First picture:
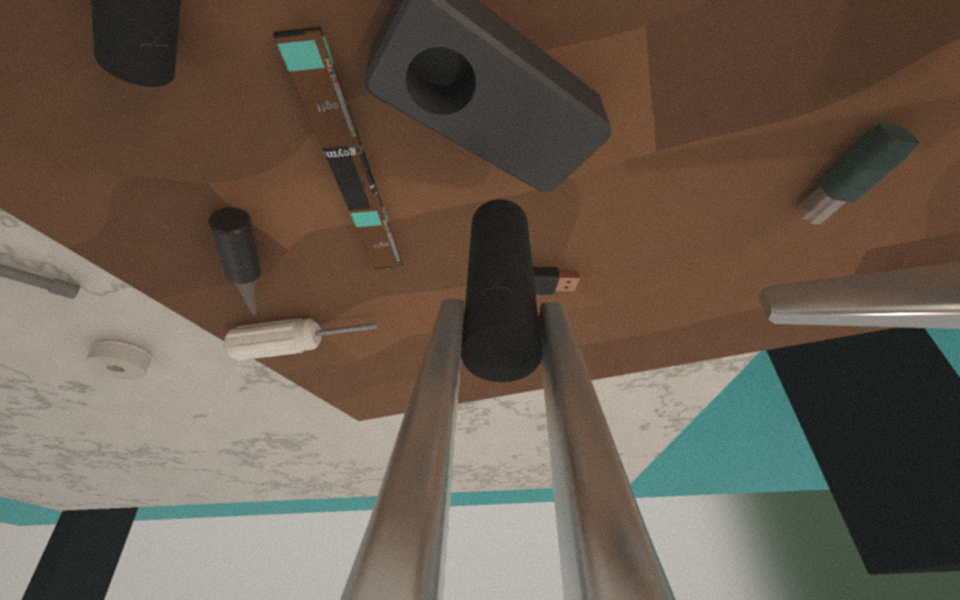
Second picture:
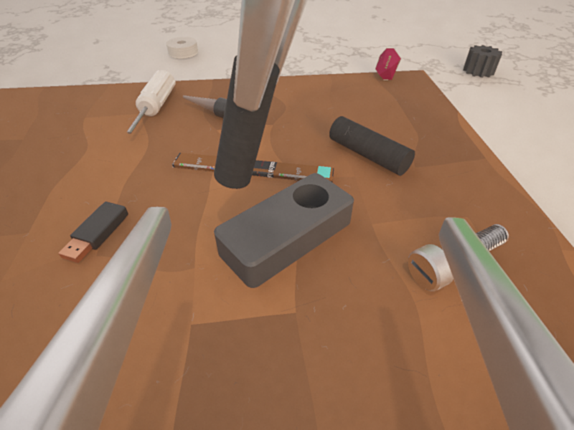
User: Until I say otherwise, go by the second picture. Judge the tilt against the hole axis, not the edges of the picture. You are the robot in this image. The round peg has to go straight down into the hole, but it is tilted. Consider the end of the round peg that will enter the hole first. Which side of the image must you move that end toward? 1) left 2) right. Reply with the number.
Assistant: 2
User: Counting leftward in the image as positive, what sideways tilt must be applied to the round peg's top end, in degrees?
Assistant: 15.5°
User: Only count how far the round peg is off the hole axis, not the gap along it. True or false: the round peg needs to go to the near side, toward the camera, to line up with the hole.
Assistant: False
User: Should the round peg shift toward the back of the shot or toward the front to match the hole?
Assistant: Toward the back
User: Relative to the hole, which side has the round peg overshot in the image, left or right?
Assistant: Left
